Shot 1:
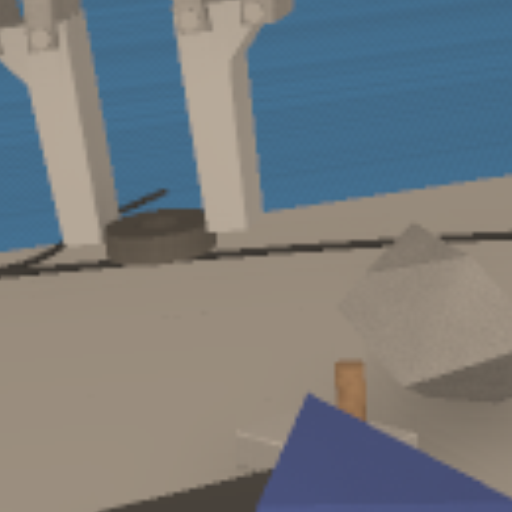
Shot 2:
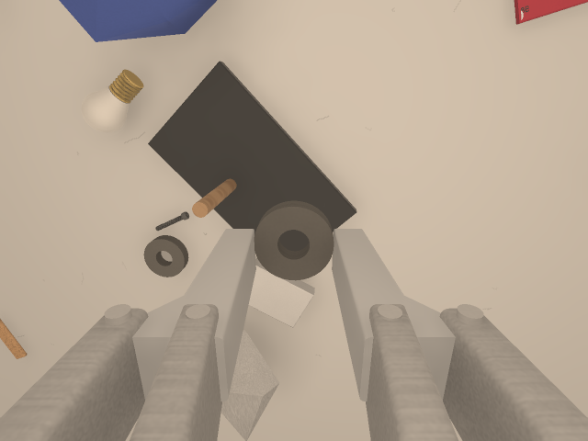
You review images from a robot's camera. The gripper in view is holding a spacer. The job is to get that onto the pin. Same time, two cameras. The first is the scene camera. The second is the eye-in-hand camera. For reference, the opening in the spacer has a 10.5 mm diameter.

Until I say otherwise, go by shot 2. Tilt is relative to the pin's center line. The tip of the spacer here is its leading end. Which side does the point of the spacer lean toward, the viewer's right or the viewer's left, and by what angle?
The viewer's left, 3°
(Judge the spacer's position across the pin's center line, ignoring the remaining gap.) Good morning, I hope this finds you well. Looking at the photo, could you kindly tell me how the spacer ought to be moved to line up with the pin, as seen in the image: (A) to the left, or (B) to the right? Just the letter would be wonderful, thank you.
A
